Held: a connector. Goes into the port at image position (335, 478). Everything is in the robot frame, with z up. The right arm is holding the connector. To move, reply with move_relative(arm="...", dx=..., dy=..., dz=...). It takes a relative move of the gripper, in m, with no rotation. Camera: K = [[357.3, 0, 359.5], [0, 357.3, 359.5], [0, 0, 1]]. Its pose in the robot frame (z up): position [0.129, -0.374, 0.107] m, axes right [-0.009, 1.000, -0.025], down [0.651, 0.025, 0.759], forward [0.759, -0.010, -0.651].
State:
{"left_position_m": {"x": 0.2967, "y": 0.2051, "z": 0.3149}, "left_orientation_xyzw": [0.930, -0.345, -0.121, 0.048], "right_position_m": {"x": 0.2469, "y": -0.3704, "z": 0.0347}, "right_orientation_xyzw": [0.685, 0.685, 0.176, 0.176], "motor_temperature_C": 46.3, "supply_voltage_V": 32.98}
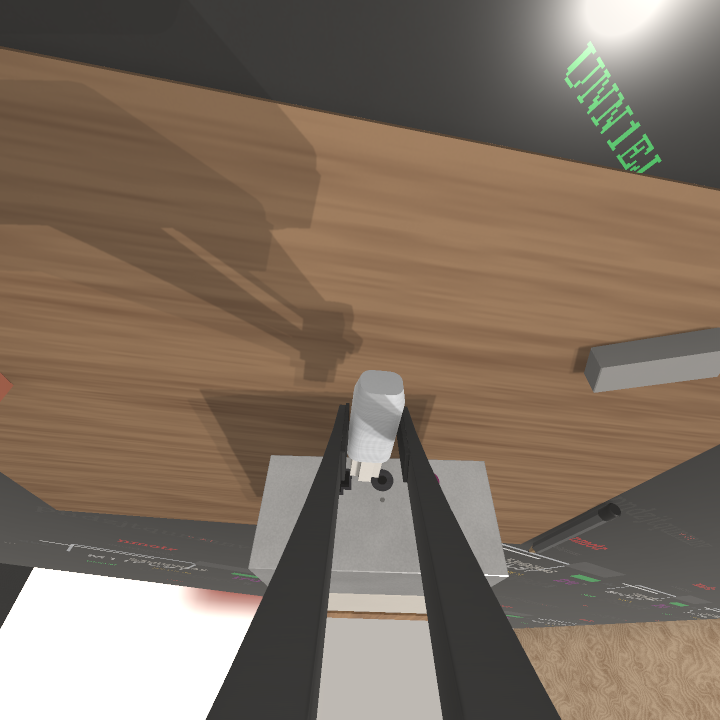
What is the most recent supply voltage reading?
32.98 V

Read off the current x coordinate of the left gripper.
0.2967

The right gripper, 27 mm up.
move_relative(arm="right", dx=0.0000, dy=0.0000, dz=0.0270)

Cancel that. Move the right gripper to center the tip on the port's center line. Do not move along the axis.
move_relative(arm="right", dx=0.0000, dy=-0.0124, dz=0.0005)
